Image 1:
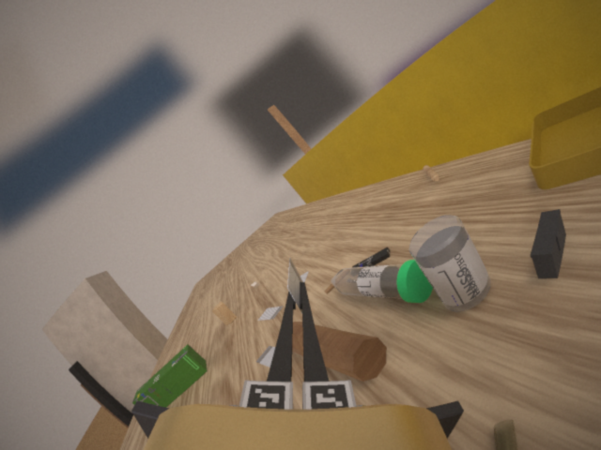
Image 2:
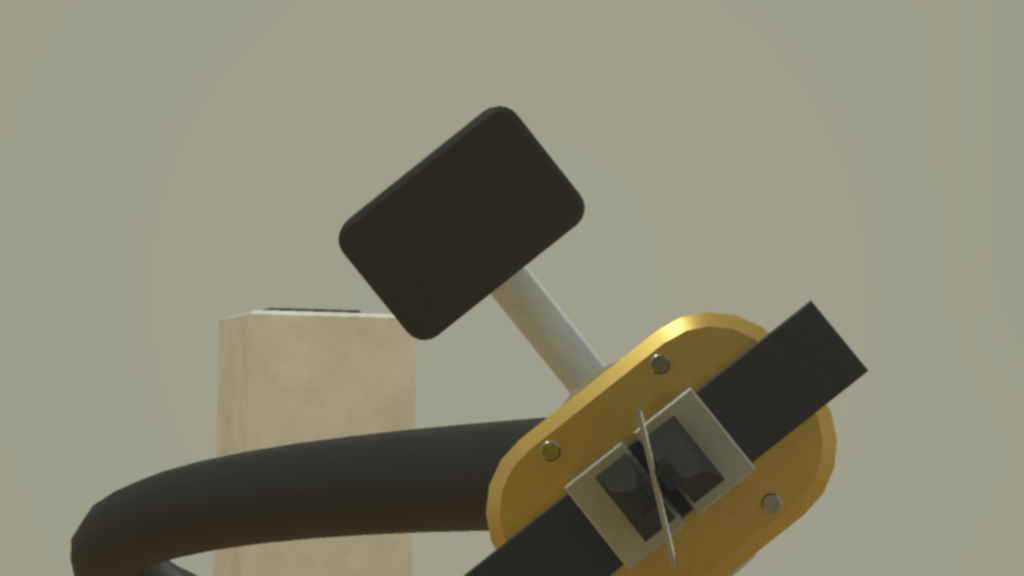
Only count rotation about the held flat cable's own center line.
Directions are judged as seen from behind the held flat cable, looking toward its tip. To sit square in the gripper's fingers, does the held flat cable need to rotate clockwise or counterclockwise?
Clockwise
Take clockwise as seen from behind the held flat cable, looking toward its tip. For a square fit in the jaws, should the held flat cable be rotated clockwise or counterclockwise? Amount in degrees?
26 degrees clockwise
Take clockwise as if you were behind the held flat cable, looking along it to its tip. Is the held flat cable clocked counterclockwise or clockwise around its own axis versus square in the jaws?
Counterclockwise
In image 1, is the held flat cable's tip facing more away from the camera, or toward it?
Away
